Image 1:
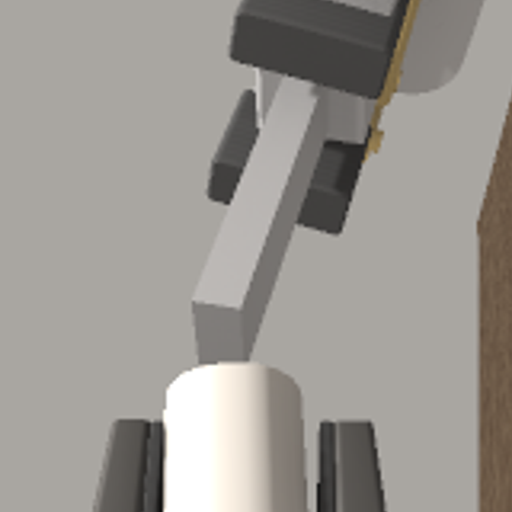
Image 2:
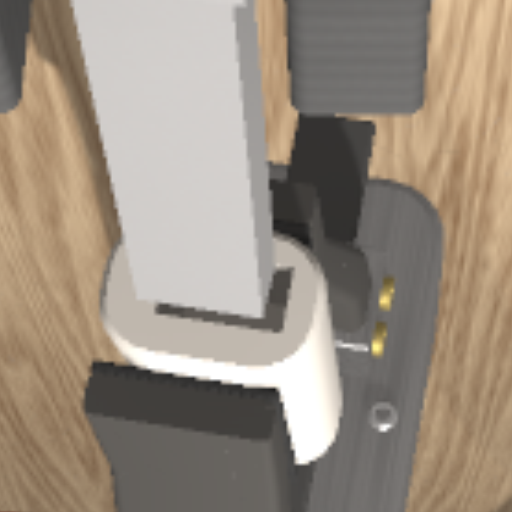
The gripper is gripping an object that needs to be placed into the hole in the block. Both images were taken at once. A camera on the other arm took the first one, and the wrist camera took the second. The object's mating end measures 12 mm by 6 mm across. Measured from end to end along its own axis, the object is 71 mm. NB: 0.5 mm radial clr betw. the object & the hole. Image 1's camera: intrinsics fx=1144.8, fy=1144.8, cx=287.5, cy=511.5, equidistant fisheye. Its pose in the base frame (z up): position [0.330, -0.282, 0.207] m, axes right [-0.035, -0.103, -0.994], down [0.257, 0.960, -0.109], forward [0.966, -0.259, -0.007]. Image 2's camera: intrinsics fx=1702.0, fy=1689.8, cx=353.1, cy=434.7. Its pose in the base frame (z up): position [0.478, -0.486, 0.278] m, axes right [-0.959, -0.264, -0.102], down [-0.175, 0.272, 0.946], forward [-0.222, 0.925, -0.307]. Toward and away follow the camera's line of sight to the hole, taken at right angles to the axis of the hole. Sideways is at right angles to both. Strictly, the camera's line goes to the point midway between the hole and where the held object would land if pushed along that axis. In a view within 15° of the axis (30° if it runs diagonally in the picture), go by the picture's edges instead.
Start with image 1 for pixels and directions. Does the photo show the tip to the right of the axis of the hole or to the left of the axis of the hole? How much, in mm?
Left, 2.5 mm
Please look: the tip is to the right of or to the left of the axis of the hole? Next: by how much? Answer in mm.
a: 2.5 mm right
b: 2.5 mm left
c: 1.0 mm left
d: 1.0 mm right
b
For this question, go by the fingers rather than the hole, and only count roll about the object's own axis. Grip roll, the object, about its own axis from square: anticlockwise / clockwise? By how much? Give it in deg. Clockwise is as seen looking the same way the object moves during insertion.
Clockwise, 10.0°
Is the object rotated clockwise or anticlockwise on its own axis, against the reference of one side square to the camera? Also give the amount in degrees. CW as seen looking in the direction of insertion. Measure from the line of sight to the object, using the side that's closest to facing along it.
Clockwise, 16.2°
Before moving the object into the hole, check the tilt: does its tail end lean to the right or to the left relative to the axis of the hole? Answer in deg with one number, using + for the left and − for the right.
-15.6
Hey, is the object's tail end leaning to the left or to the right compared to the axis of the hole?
Right
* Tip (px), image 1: (218, 338)
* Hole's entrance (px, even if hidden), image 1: (240, 413)
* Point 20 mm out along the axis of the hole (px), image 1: (238, 285)
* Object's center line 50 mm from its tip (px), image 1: (309, 95)
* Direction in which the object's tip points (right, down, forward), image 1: [-0.23, 0.83, -0.51]
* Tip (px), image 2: (206, 281)
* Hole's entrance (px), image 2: (224, 290)
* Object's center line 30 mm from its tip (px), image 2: (177, 82)
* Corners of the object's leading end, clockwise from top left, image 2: (151, 245), (275, 265), (262, 318), (137, 299)
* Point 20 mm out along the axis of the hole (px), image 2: (202, 229)
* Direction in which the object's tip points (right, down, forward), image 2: [0.00, 0.45, 0.90]
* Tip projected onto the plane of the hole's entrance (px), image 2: (219, 313)
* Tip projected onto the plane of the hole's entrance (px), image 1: (218, 414)
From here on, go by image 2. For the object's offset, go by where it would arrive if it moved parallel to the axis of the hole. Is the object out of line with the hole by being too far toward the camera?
Yes
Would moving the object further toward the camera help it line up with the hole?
No
